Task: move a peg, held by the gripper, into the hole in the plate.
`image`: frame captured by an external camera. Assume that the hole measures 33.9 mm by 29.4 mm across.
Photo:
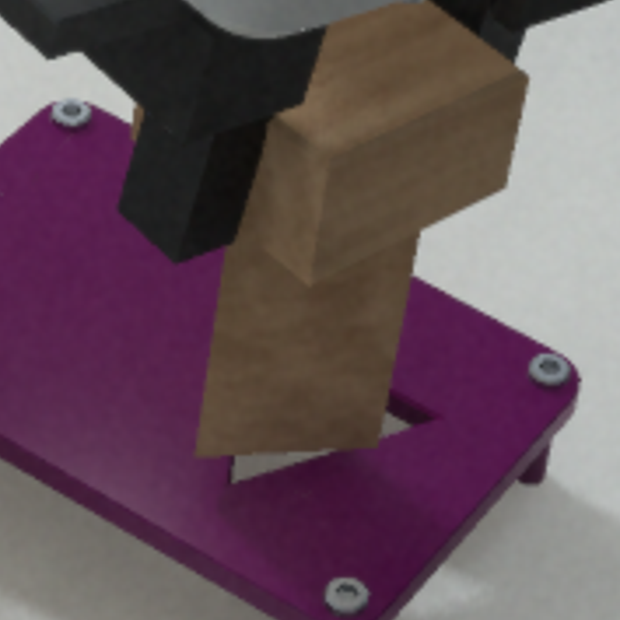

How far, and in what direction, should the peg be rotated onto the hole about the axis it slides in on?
14 degrees counterclockwise
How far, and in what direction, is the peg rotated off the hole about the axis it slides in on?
14 degrees clockwise
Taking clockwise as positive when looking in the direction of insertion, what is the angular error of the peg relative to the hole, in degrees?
14°
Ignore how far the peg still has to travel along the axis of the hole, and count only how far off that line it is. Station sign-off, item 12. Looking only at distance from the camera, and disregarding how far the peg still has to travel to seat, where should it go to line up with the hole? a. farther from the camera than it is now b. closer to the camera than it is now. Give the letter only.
a
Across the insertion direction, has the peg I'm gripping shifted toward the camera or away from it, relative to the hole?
It has shifted toward the camera.
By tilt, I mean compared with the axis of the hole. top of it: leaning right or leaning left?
right
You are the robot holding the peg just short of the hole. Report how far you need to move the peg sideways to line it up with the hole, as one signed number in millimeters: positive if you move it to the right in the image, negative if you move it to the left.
+4 mm
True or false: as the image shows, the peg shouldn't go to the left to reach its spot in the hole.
True
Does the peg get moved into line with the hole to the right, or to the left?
right
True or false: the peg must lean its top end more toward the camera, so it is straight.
True
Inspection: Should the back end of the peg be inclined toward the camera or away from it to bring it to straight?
The back end should be inclined 5° toward the camera.
